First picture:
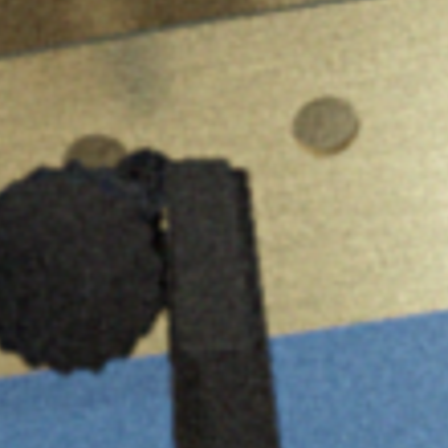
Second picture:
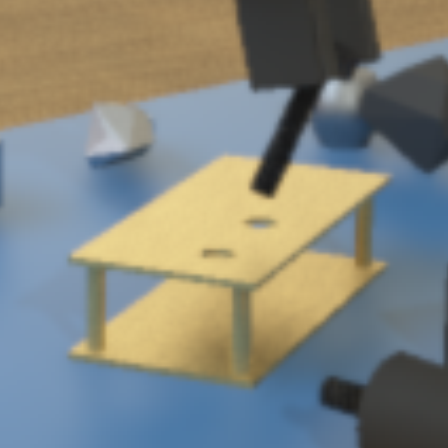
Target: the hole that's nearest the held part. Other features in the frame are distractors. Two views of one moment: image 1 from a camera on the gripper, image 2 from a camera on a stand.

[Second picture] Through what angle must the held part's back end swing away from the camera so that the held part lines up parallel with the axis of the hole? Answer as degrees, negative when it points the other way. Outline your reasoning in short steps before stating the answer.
If it were straight, the held part would be seen about 74° from end-on
It's seen about 76° from end-on
Its back end leans 76 - 74 = 2° farther from the camera, so its tip points closer to the camera
=> -2

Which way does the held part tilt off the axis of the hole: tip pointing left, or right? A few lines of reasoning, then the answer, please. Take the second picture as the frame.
Tip at (261, 193)
30 mm back along its center line: (307, 90)
If it were straight, that would be at (264, 82)
The difference has a component of 42.8 px right
At about 3.85 px/mm, that's 42.8 / 3.85 = 11.1 mm
Its back end leans asin(11.1 / 30) = 22° that way, so its tip points left
=> Left

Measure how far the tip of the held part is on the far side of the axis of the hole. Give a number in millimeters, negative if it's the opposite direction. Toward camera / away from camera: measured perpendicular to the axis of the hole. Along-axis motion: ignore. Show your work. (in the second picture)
The second picture: tip at (261, 193), hole at (260, 222)
The first picture: tip at (148, 177), hole at (96, 163)
Let g be the gap along the axis, d the offset away from the second picture's camera, and s the offset to the right in the second picture
s ≈ 0.1 mm
In the second picture it looks 7.8 mm out along the axis: 0.96 g + 0.29 d = 7.8
In the first picture it looks 6.5 mm across the axis (right is positive): -0.84 d - 0.54 s = 6.5
Solving: g = 10.5 mm, d = -7.8 mm
=> -7.8
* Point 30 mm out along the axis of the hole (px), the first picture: (93, 296)
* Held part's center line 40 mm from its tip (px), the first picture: (69, 266)
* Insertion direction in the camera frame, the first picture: [-0.04, -0.58, 0.81]
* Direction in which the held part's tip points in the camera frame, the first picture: [0.17, -0.29, 0.94]
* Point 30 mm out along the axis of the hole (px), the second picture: (263, 113)
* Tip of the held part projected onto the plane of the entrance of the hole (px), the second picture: (260, 231)
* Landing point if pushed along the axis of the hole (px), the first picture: (146, 136)
